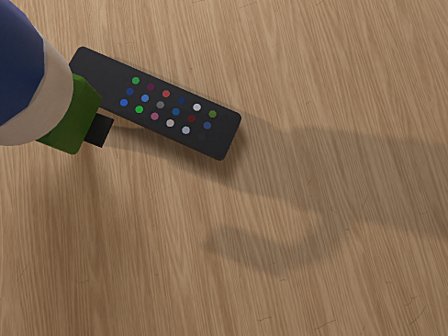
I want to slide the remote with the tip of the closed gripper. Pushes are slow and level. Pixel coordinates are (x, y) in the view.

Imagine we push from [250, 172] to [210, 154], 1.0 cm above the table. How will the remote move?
It slides along with almost no turn.
